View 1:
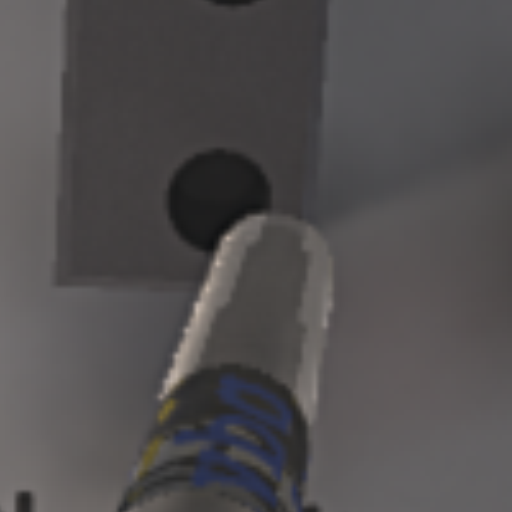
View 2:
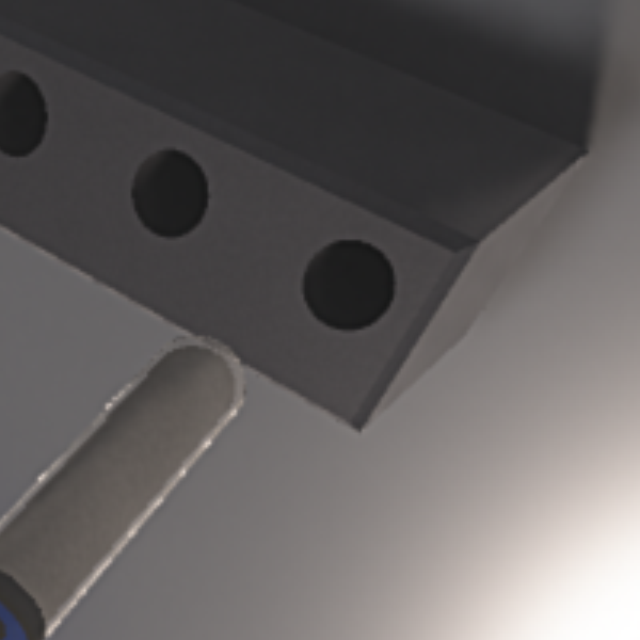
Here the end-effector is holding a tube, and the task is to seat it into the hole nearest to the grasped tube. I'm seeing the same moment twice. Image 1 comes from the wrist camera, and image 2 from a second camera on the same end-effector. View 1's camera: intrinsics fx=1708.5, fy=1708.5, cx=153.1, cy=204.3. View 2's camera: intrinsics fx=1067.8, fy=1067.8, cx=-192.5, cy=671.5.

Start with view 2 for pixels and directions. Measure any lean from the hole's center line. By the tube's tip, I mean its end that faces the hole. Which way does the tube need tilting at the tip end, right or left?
Right
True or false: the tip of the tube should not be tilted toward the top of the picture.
True
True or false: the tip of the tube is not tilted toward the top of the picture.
False
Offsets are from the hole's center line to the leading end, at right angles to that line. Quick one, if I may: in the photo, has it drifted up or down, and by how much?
Up, 4.4 mm
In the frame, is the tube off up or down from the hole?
up
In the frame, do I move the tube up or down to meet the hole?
down
